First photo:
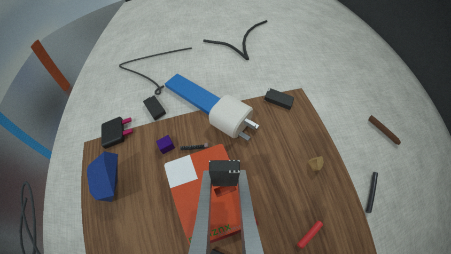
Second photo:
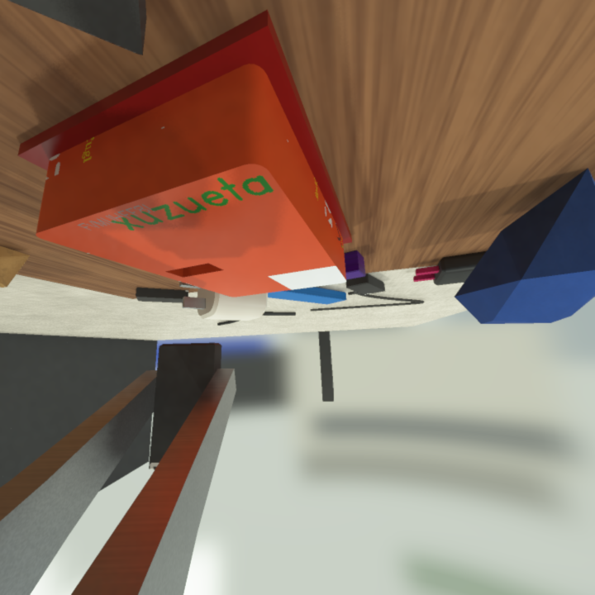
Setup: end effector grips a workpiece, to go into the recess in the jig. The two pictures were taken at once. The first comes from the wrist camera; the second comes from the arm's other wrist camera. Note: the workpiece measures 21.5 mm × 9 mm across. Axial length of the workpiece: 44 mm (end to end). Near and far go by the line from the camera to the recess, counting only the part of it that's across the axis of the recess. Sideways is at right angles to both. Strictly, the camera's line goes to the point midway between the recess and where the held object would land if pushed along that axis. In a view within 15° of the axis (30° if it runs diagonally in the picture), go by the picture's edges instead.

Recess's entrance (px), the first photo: (225, 189)
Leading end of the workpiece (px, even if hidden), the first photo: (224, 181)
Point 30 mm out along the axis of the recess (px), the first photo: (224, 182)
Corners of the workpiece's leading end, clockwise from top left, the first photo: (213, 178), (235, 177), (235, 185), (213, 185)
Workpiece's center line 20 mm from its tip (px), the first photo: (224, 175)
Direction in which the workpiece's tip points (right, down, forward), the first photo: [0.00, 0.51, 0.86]
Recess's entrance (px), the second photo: (194, 270)
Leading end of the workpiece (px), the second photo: (191, 343)
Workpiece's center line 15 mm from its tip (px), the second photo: (189, 382)
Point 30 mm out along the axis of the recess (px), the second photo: (191, 342)
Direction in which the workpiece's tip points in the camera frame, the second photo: [-0.02, -0.98, 0.20]
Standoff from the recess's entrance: 30.4 mm
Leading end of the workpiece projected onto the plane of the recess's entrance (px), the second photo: (194, 271)
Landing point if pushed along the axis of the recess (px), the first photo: (225, 188)
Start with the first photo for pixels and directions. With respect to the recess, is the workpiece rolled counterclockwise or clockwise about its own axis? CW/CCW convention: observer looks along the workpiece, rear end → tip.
Clockwise
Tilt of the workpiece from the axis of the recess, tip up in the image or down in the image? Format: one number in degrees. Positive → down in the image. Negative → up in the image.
1
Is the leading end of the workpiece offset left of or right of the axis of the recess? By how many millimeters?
0.3 mm right
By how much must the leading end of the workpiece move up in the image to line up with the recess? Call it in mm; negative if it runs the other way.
-0.9
